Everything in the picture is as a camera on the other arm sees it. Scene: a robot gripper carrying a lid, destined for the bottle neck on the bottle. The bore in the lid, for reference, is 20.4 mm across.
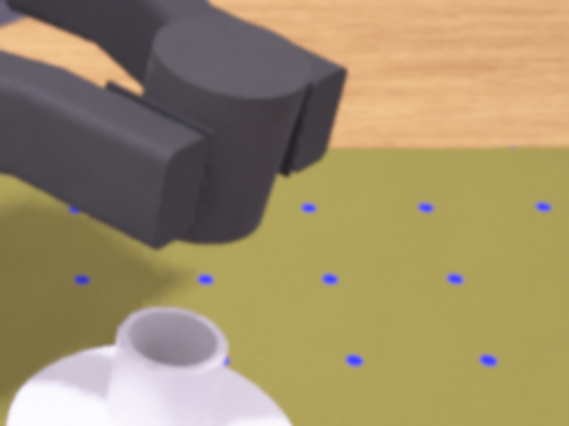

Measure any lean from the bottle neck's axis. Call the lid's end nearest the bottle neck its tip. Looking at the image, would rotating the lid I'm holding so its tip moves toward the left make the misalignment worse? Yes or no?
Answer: Yes

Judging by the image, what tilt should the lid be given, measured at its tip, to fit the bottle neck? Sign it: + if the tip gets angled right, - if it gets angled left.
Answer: 4°

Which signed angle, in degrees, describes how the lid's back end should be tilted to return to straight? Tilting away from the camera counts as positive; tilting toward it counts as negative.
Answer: +2°

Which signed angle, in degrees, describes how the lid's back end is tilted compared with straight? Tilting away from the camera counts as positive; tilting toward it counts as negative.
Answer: -2°

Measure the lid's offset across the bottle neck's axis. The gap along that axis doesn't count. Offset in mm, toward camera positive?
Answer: -2 mm

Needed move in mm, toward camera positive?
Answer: 2 mm

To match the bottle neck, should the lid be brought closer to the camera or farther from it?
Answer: Closer

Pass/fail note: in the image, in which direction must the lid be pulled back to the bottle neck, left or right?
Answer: Right

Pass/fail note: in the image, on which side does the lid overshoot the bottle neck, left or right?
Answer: Left
